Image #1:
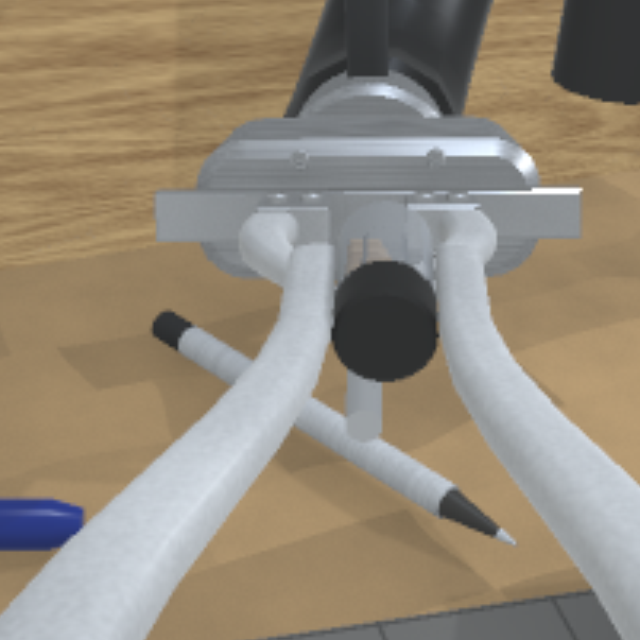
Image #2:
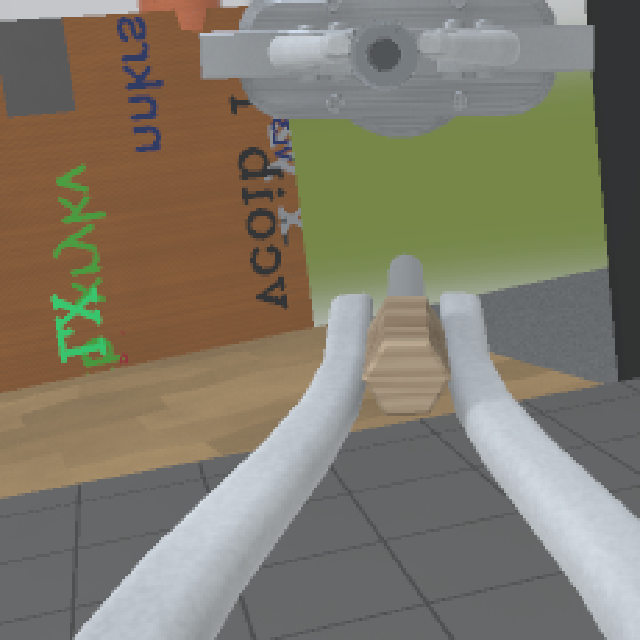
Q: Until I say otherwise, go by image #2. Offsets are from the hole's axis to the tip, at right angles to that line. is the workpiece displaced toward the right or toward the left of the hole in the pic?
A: toward the right
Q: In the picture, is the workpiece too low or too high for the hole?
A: It's too low in the picture.
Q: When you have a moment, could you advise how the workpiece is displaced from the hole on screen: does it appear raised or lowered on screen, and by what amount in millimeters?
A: Lowered, 34.7 mm
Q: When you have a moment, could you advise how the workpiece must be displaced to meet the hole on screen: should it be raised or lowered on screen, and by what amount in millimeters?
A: Raised, 34.7 mm
